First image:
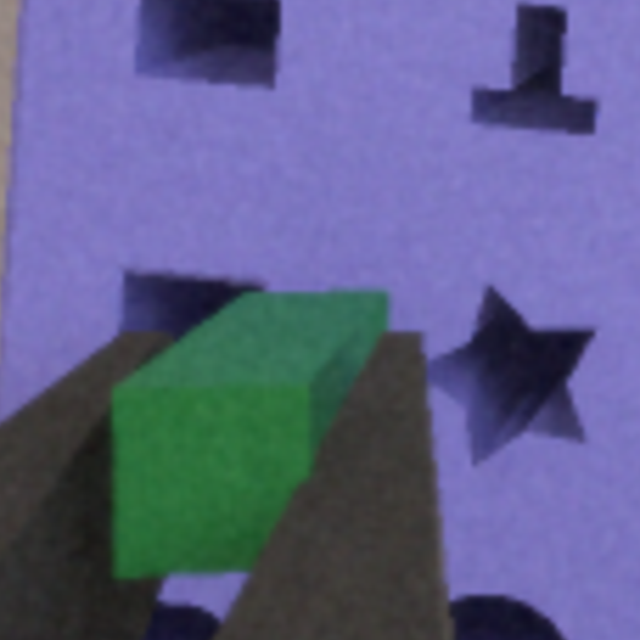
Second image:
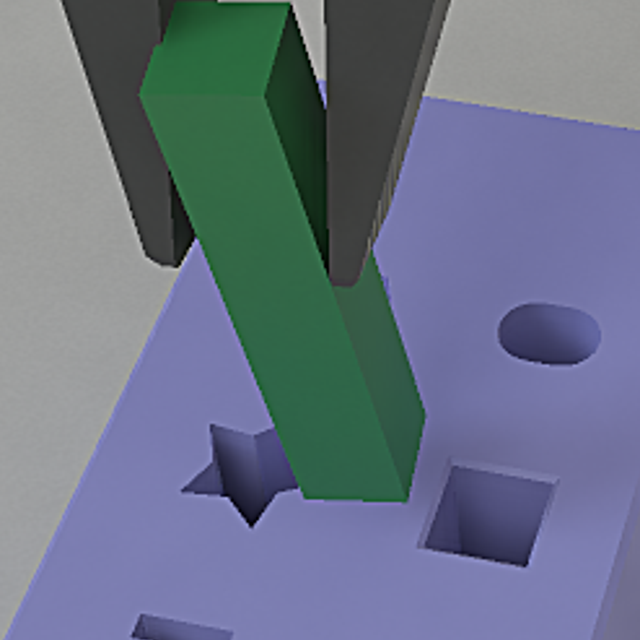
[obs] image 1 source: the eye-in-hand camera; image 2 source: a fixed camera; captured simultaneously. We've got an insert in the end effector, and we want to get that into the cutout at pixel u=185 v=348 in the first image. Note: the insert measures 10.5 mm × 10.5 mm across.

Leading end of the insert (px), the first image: (319, 360)
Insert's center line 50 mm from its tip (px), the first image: (232, 457)
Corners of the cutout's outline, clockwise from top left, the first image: (120, 273), (260, 286), (250, 423), (111, 410)
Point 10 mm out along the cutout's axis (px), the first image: (151, 373)
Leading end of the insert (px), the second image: (365, 456)
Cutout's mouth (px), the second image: (488, 511)
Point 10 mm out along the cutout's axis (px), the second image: (483, 449)
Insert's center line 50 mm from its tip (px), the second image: (241, 118)
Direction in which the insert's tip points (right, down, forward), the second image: [0.12, 0.63, 0.77]
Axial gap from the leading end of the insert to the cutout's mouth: 8 mm
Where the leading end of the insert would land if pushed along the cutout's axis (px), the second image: (372, 503)
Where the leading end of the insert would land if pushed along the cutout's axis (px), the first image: (340, 341)
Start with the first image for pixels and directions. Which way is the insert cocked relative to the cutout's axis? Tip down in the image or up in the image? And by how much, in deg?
Down, 4 degrees
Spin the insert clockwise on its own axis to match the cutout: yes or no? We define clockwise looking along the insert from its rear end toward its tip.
Yes
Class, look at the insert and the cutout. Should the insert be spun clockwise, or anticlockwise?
clockwise
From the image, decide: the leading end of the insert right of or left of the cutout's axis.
Right
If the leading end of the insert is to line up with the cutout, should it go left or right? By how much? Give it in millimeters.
Left, 12 mm
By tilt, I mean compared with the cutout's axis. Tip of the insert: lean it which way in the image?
Right
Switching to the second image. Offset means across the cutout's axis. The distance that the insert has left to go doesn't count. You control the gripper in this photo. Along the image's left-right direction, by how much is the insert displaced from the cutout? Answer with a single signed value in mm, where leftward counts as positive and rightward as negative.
+12 mm
